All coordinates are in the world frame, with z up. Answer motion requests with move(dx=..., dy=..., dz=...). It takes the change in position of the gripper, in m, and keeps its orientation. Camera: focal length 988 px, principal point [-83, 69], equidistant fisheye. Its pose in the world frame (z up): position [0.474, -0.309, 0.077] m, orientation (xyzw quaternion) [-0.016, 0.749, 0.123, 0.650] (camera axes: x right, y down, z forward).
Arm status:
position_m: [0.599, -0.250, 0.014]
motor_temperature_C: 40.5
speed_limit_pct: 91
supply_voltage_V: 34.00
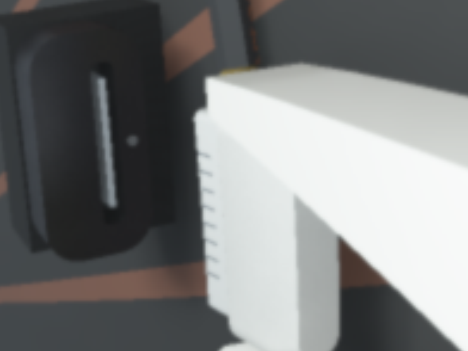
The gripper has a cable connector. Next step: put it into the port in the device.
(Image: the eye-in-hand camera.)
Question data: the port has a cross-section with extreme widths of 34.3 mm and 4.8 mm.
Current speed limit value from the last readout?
91%
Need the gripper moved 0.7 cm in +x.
move(dx=0.007, dy=0.000, dz=0.000)
